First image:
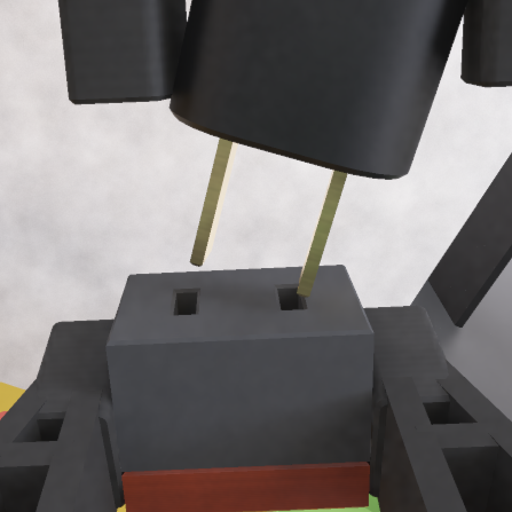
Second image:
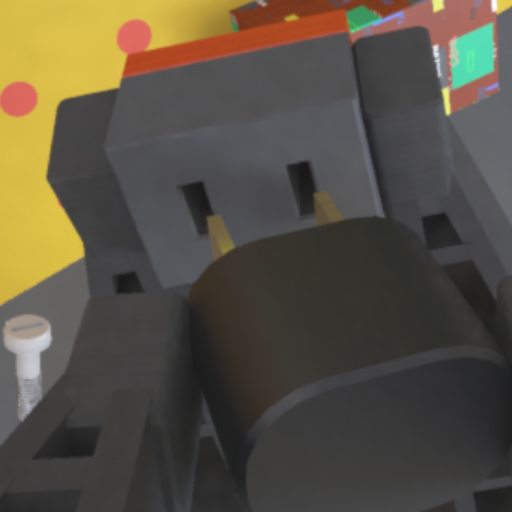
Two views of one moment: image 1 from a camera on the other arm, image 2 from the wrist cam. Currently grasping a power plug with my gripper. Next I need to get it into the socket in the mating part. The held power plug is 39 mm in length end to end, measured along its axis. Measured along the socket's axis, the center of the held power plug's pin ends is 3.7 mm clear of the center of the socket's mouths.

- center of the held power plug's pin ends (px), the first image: (251, 273)
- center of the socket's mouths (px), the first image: (237, 298)
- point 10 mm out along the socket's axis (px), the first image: (234, 219)
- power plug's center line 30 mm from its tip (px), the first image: (325, 7)
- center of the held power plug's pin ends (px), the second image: (268, 225)
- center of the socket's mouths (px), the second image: (251, 201)
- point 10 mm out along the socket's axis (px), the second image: (249, 252)
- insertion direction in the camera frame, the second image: [-0.05, -0.63, 0.77]
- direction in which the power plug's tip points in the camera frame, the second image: [-0.33, -0.55, 0.77]
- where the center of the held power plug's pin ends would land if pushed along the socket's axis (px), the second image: (269, 206)
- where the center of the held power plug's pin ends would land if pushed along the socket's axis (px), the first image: (252, 302)

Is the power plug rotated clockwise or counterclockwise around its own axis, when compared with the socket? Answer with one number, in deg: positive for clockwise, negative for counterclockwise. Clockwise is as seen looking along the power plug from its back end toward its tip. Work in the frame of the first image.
+9

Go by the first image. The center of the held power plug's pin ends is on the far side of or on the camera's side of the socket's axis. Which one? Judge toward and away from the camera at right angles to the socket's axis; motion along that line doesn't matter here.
camera's side

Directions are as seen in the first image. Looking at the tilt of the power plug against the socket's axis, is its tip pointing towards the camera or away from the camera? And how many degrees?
0°

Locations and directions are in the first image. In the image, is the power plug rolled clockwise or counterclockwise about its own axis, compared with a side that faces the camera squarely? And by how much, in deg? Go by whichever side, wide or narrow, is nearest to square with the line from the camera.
clockwise, 2°

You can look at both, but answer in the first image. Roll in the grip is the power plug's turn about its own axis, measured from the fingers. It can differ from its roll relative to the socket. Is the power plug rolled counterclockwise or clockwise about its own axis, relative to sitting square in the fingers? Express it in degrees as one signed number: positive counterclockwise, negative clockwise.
0

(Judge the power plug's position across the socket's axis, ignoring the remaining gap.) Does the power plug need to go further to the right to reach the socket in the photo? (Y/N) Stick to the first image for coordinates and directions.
N

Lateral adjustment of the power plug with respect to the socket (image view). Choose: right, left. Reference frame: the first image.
Left
